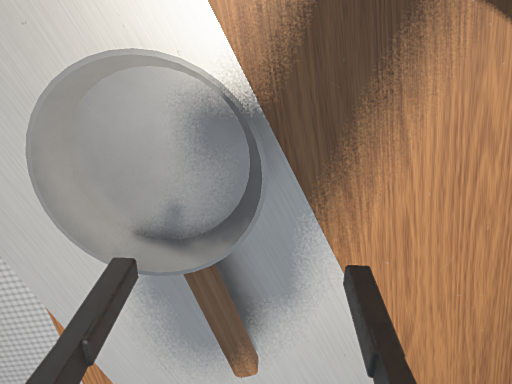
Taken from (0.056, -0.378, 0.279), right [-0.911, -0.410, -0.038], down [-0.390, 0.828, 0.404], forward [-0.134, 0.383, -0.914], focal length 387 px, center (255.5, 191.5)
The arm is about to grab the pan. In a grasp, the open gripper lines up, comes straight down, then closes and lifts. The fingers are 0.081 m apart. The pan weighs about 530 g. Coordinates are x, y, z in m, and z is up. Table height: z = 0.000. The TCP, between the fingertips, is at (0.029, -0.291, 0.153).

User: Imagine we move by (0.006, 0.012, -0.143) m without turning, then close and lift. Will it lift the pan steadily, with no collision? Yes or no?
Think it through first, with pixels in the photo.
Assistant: Open fingertips: (185, 164) and (295, 167)
Their height above the table: 0.010 m
Way in: clear.
The fingers overlap it by 0.026 m from their tips.
Width at the pads: 0.011 m
Once gripped, the pads press on it about 10° from head-on.
Weight: about 530 g
Center of mass: (161, 175), 0.075 m horizontally from the middle of where it's gripped
That's more twist than the pads can resist.
Answer: No

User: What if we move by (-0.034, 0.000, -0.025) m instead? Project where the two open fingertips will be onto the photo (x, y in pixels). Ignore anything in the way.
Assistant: (224, 264) and (400, 269)

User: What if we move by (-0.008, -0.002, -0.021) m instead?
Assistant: (170, 243) and (353, 249)

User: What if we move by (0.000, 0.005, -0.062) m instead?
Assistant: (170, 209) and (319, 213)

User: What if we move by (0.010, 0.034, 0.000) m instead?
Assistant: (92, 319) and (282, 327)
